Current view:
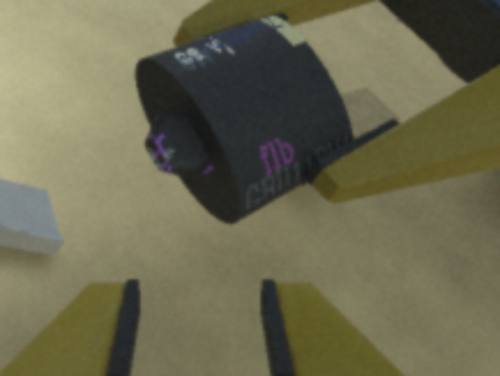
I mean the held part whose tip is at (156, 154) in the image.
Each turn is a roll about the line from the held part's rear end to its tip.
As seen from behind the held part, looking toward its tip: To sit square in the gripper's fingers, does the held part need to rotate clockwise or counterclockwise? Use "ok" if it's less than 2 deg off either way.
clockwise
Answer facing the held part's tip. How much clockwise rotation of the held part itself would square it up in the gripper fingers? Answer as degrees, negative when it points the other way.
-17
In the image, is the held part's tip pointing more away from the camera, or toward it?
toward
